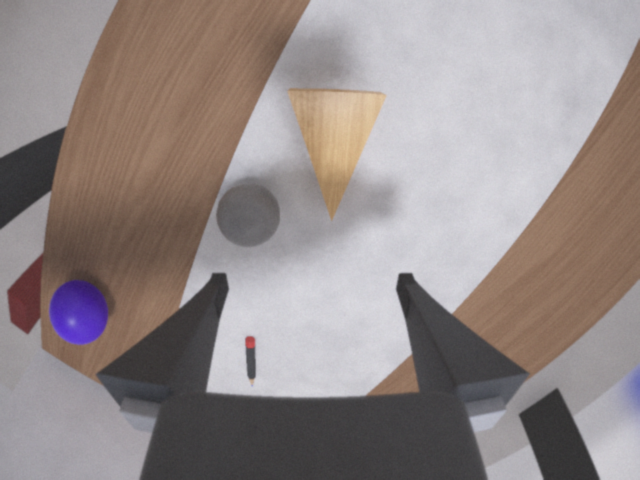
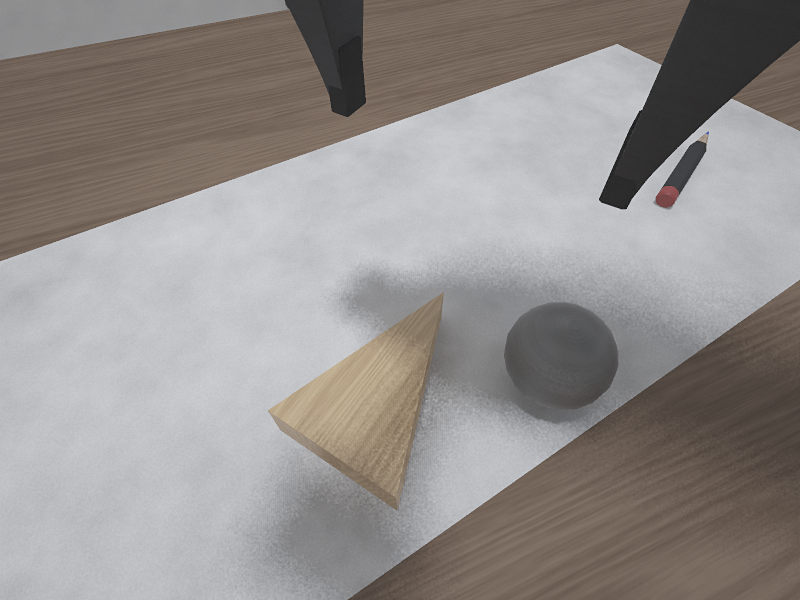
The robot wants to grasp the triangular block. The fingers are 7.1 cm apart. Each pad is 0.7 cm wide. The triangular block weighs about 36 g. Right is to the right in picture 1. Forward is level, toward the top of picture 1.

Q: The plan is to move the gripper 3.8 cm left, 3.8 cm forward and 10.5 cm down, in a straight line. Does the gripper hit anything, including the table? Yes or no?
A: Yes

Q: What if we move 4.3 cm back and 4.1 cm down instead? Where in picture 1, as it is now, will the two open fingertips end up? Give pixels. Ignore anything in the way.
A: [254, 294] and [373, 294]

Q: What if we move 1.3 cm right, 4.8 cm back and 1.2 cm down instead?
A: [271, 335] and [401, 333]

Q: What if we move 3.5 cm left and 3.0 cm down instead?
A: [177, 243] and [314, 243]

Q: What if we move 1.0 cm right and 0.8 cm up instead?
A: [249, 293] and [424, 292]
